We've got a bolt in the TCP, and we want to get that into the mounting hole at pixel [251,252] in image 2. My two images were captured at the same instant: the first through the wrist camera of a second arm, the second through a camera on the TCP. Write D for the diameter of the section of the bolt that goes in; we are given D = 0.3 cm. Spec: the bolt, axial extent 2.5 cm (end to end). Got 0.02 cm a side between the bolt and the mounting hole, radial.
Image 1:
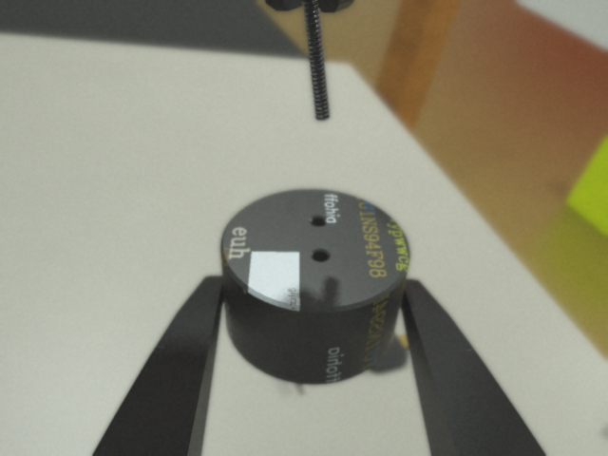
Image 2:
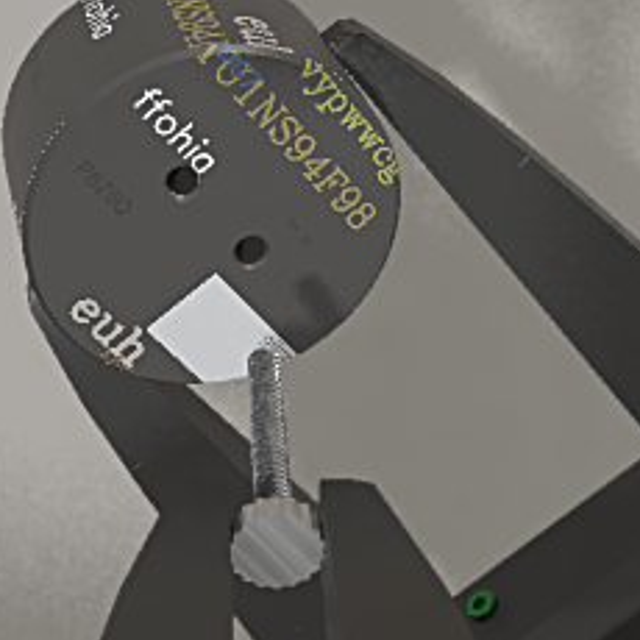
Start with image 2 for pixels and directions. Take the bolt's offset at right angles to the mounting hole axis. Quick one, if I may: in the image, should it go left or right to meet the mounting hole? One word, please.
right

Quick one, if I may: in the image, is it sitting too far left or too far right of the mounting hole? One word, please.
left

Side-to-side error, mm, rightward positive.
-2.9 mm

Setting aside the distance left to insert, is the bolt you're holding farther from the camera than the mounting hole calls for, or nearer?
Nearer

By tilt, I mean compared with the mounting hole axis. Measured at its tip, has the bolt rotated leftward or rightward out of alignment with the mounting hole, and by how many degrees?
Rightward, 10.6°

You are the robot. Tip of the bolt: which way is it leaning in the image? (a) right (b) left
a

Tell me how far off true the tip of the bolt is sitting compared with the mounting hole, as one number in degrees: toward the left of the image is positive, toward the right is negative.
-10.6°
